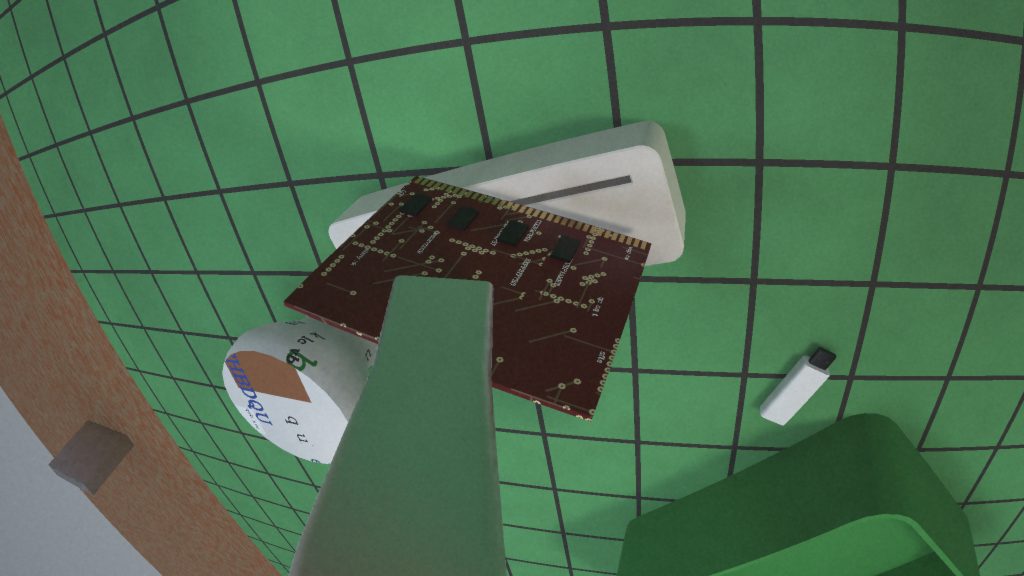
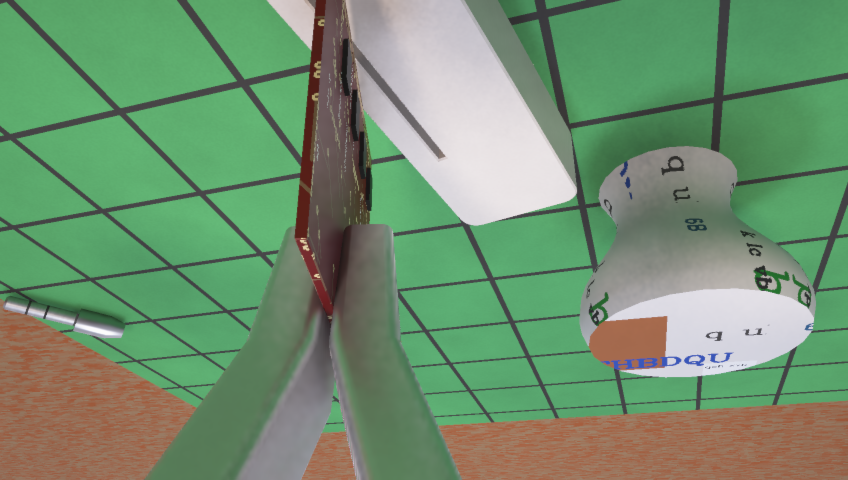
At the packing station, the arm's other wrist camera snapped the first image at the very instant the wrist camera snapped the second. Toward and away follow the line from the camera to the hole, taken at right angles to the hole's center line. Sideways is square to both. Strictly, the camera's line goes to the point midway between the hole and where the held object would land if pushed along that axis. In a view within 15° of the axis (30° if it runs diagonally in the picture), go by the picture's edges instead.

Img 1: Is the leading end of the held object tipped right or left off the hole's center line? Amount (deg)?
right, 3 degrees
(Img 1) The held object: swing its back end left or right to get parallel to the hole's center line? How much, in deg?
right, 3 degrees
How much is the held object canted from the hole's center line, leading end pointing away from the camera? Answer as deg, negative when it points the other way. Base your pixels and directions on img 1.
-4
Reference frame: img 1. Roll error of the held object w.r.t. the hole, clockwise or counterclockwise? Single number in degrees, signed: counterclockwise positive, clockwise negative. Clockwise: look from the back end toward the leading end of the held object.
-28
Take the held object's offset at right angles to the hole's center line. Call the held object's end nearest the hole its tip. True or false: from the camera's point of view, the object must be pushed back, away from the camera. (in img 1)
True
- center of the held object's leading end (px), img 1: [528, 208]
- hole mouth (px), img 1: [511, 205]
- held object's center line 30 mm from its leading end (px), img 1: [485, 269]
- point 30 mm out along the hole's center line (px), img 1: [477, 260]
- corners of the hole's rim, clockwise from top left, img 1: [412, 225], [626, 176], [628, 183], [415, 231]
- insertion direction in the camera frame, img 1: [0.28, -0.56, 0.78]
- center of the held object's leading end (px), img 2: [352, 65]
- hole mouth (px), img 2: [369, 70]
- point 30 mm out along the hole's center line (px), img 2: [357, 174]
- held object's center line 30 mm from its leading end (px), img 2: [346, 181]
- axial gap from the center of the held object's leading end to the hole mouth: 5 mm
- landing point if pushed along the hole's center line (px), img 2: [354, 50]
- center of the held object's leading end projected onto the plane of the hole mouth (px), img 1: [532, 201]
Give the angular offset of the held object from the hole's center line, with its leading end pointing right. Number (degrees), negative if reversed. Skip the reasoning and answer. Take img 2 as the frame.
-4
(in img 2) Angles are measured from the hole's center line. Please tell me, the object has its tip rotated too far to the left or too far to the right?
Too far to the left.
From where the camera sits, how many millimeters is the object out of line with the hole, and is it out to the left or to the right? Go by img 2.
4 mm, to the left
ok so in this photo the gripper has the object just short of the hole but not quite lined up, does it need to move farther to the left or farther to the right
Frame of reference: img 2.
farther to the right
